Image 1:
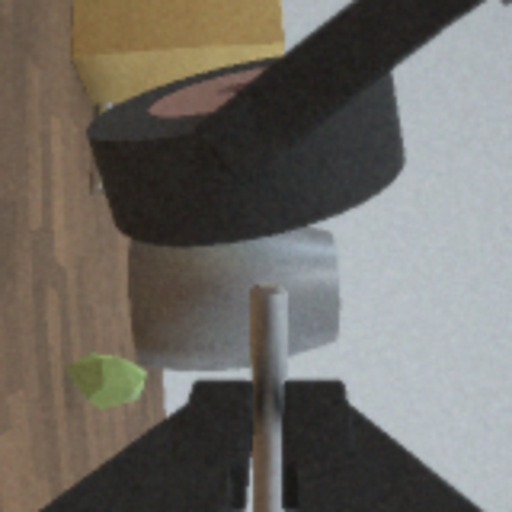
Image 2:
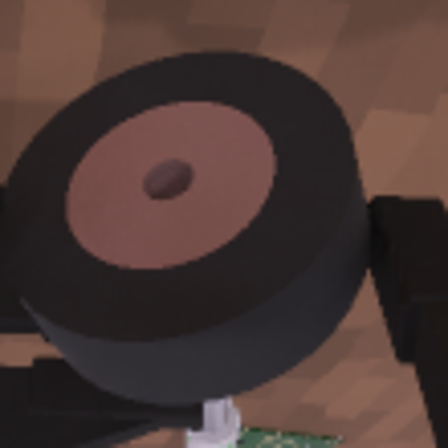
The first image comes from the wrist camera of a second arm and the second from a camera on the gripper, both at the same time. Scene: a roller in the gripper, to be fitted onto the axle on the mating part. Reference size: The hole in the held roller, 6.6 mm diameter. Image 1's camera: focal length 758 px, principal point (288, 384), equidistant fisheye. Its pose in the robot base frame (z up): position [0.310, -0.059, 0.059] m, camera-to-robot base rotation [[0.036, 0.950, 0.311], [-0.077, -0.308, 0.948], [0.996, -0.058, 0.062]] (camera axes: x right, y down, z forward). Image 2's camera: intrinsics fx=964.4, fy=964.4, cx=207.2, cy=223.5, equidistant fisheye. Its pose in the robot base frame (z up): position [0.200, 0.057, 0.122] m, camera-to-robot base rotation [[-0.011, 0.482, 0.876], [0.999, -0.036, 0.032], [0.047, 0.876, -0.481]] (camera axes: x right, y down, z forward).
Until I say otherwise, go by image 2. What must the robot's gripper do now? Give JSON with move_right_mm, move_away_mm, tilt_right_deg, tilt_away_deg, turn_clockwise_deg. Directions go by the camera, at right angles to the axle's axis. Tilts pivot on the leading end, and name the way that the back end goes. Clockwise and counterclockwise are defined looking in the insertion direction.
{"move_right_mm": 3.0, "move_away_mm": -1.4, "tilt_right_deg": 16, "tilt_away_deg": -12, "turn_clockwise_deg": 0}
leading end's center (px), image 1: (258, 184)
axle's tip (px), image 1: (268, 284)
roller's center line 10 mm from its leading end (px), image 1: (244, 124)
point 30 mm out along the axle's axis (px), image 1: (267, 100)
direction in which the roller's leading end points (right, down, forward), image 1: [0.20, 0.81, 0.55]
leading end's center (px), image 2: (201, 254)
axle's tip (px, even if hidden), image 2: (220, 310)
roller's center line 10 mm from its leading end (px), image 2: (181, 209)
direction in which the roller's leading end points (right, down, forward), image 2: [0.25, 0.61, 0.75]
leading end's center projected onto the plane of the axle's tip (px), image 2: (200, 301)
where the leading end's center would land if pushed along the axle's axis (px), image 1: (259, 287)
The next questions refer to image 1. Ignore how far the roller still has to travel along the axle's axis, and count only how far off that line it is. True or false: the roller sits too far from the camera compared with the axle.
False
